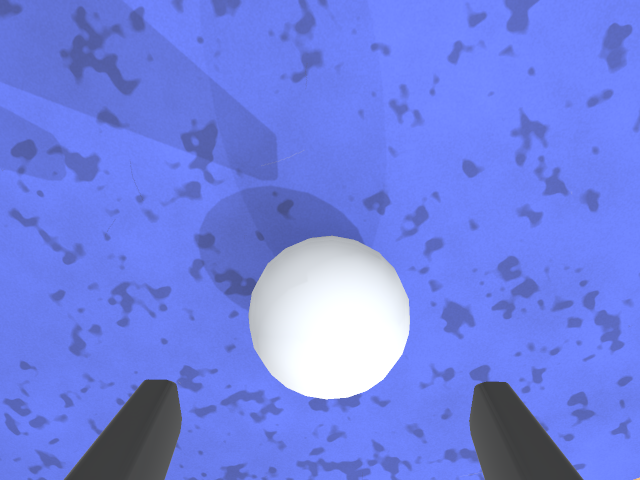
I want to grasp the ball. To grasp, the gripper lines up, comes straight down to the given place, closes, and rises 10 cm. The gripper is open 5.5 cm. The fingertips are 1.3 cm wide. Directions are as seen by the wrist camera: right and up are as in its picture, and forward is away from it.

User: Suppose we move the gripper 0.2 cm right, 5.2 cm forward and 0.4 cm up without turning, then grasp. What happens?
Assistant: It's held firmly, and lifts cleanly.
